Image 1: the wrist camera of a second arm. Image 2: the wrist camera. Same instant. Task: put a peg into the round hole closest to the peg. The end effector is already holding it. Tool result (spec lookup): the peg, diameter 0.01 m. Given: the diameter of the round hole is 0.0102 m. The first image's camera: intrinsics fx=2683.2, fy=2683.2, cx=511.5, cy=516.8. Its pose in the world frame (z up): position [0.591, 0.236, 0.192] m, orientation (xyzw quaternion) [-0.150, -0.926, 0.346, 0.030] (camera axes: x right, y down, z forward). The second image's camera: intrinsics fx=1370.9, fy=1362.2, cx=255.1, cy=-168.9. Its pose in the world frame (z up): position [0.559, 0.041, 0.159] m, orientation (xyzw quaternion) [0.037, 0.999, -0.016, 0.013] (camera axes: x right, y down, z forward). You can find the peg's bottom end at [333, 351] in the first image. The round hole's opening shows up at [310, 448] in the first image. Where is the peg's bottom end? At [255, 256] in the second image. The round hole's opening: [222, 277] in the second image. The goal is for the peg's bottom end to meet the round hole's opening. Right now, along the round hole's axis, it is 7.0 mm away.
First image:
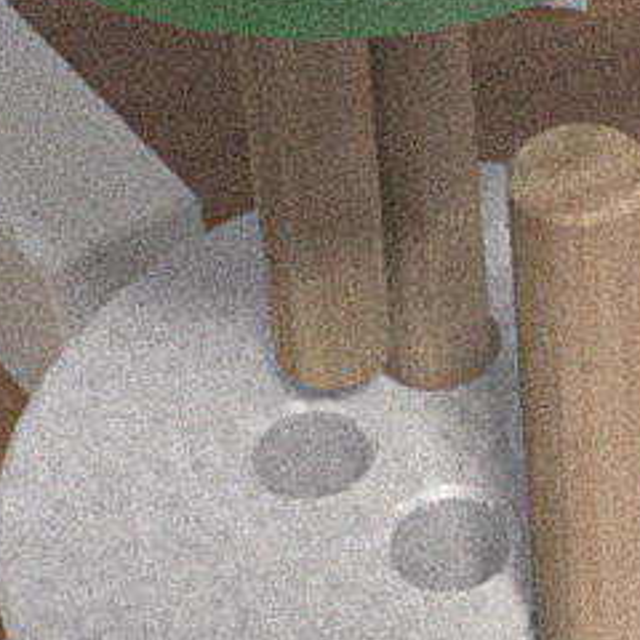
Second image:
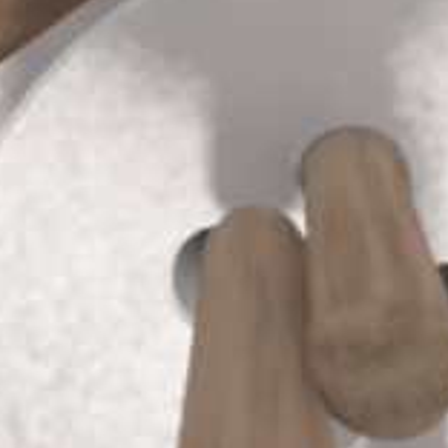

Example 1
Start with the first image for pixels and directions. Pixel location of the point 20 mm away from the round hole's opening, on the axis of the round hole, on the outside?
[284, 282]
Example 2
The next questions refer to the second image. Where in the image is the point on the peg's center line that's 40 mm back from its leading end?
[255, 427]
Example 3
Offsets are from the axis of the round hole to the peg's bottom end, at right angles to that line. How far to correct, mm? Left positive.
2.9 mm
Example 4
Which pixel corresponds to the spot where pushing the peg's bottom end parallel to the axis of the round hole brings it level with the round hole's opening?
[257, 236]
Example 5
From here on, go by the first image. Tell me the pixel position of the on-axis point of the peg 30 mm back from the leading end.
[305, 77]
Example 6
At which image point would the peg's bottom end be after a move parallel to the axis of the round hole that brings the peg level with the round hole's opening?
[341, 406]
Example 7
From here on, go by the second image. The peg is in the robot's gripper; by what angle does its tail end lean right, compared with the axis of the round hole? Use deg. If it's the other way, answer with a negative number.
+1
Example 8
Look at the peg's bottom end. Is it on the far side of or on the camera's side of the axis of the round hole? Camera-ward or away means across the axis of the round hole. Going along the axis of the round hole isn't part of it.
camera's side
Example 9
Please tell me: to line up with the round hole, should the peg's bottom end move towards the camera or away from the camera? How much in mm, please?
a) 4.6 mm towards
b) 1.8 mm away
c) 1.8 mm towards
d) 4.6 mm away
d
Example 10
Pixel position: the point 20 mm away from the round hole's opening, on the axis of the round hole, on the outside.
[210, 347]
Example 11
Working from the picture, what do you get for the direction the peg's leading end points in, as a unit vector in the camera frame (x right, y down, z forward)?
[0.00, 0.03, 1.00]
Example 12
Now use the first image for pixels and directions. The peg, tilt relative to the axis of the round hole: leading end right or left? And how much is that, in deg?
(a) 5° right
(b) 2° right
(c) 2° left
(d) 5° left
c
